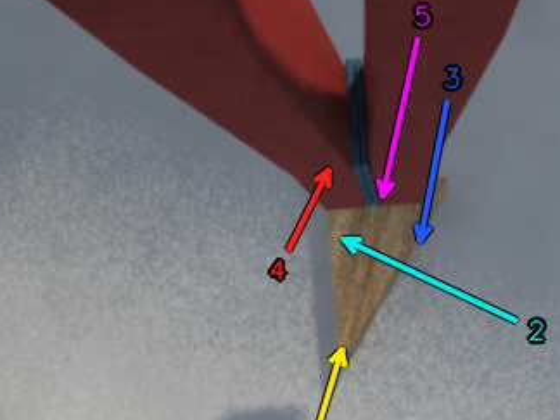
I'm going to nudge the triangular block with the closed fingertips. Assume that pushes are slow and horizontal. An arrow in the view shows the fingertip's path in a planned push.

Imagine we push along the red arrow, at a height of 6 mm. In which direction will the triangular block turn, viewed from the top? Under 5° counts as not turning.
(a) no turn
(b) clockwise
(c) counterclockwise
b
